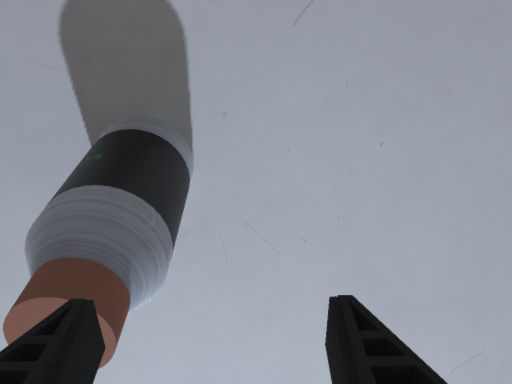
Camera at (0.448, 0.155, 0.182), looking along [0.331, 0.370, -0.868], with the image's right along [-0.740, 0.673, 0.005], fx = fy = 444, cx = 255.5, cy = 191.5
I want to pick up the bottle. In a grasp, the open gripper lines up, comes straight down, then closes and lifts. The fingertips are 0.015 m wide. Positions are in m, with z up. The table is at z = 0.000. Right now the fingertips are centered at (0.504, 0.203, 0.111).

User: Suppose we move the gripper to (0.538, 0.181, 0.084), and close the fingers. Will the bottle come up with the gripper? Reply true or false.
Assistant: true

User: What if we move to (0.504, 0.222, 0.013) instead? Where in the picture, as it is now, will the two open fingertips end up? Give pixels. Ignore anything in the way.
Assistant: (204, 174) and (321, 173)
